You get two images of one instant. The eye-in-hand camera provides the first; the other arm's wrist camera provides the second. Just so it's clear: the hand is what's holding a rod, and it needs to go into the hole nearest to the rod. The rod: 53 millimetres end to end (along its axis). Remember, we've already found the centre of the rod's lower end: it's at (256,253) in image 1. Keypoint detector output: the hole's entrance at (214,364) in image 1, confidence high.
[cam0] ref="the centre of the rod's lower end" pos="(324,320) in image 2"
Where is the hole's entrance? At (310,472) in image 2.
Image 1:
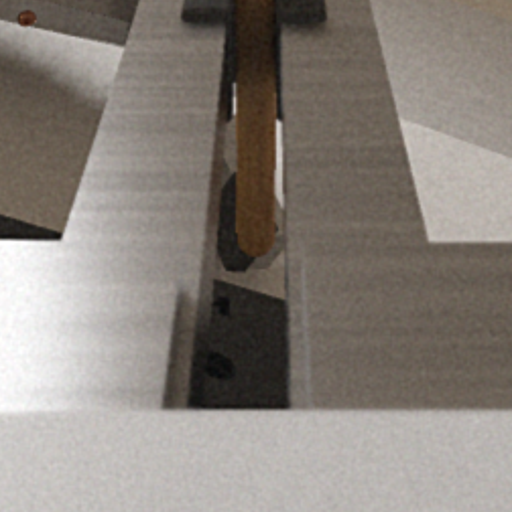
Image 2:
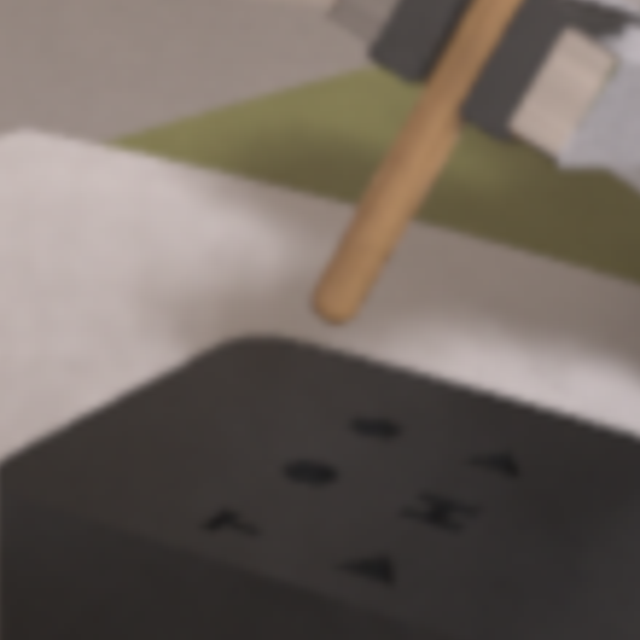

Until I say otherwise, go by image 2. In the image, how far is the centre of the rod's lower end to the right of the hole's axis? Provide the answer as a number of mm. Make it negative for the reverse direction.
-0.1

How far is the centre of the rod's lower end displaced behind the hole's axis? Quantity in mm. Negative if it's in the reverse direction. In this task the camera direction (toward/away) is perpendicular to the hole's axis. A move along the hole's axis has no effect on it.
-0.4

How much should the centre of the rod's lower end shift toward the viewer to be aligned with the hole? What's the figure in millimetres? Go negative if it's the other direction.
-0.4

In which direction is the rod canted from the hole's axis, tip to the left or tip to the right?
left

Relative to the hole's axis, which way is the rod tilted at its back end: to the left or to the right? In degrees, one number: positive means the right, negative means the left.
22

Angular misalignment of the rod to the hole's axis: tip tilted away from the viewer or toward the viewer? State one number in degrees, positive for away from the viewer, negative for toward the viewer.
2

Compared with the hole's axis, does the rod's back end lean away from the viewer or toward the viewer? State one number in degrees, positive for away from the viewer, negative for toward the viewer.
-2
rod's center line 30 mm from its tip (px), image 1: (255,57)
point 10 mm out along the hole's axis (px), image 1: (238,303)
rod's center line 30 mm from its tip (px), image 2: (463,74)
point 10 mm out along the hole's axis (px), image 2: (318,387)
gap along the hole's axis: 17.7 mm
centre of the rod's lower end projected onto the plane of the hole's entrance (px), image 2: (309,473)
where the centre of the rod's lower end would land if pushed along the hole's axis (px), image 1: (214,362)

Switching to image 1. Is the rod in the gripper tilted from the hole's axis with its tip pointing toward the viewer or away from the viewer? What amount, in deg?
away, 13°

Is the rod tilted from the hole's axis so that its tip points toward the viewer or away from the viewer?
away
